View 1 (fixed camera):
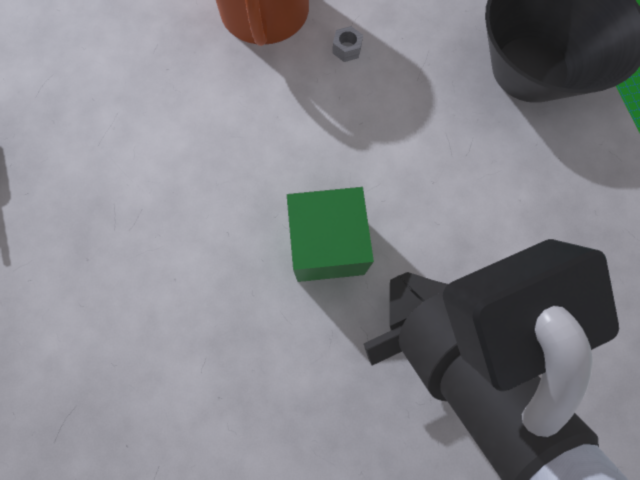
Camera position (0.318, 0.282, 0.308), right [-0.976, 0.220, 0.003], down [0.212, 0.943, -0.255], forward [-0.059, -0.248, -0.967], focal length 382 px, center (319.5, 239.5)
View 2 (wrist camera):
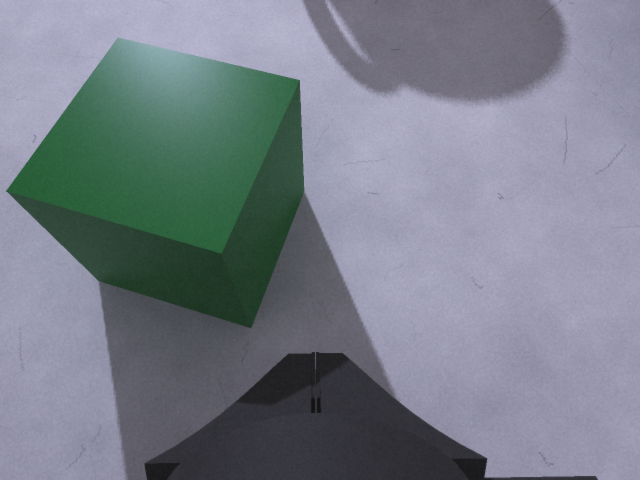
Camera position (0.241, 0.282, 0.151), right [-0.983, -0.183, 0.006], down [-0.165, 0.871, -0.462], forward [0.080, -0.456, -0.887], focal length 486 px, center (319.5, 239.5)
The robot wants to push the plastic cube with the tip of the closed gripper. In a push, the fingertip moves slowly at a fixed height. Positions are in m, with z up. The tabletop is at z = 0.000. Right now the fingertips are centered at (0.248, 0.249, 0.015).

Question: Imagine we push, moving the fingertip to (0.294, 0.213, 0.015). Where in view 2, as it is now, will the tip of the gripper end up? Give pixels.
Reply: (196, 223)

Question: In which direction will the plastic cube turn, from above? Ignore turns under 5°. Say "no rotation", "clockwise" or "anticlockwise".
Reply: clockwise
